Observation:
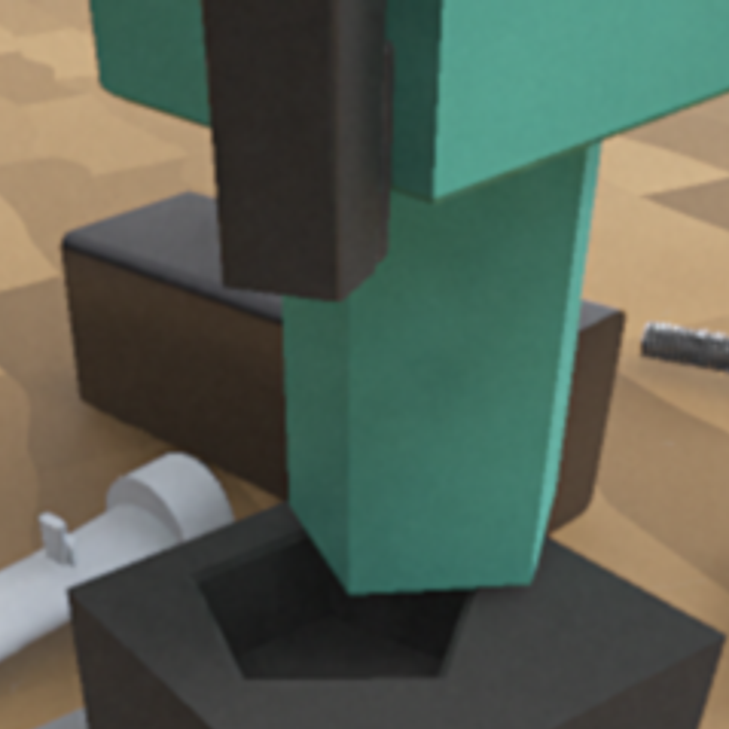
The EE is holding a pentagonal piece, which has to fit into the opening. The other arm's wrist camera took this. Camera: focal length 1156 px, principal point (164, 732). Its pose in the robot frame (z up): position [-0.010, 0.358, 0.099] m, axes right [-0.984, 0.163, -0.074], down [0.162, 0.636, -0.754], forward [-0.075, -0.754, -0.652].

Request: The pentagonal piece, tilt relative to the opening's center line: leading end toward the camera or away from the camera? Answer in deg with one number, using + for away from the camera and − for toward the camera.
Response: 3

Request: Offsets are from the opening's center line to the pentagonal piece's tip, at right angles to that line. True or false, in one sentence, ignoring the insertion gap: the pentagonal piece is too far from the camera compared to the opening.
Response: True, it is too far from the camera.

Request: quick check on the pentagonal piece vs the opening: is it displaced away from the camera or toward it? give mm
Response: away from the camera, 14.1 mm

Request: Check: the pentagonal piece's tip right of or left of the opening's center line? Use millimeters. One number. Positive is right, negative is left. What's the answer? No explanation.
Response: 9.8

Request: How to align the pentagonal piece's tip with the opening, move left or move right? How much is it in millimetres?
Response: 9.8 mm left

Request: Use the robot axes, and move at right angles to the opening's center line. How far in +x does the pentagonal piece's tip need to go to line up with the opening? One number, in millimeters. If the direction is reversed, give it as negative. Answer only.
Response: 13.8

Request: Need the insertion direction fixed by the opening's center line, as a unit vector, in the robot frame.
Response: [0.00, 0.00, -1.00]

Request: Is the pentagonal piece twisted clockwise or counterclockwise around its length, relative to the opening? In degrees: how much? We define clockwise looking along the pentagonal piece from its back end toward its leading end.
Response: 1° counterclockwise

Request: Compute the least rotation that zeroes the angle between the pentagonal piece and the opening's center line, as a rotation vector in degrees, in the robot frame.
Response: [2, -2, 0]

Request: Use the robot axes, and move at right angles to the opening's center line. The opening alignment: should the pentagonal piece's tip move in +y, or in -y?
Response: +y
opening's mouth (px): (335, 599)
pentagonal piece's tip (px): (425, 520)
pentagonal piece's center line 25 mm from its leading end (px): (436, 317)
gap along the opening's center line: 2.1 mm
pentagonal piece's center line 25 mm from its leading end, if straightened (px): (443, 313)
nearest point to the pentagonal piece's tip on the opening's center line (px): (336, 584)
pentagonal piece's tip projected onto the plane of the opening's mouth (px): (424, 535)
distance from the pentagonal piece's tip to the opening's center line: 17.2 mm
